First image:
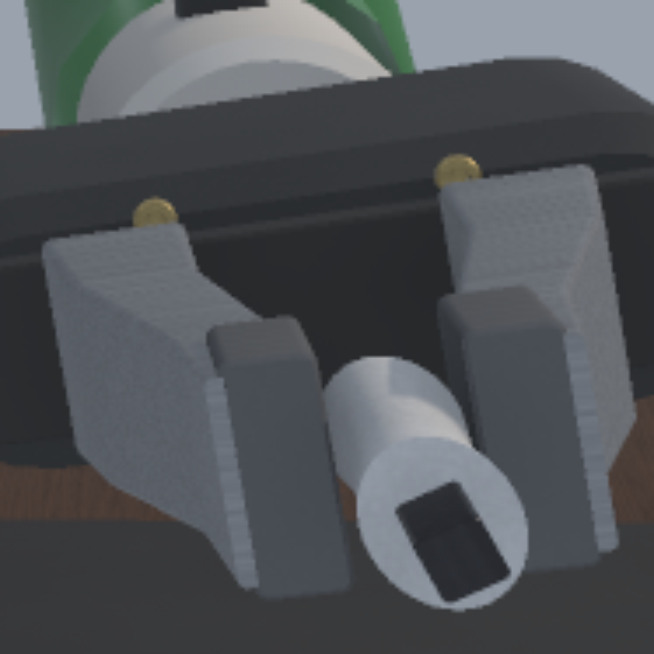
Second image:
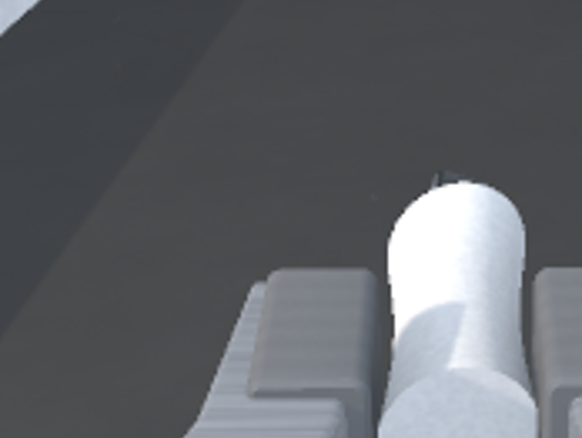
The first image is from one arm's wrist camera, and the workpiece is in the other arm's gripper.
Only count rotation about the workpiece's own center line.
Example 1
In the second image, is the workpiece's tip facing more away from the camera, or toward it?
away

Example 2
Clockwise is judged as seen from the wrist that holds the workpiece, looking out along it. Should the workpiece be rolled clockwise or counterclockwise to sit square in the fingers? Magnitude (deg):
counterclockwise, 19°
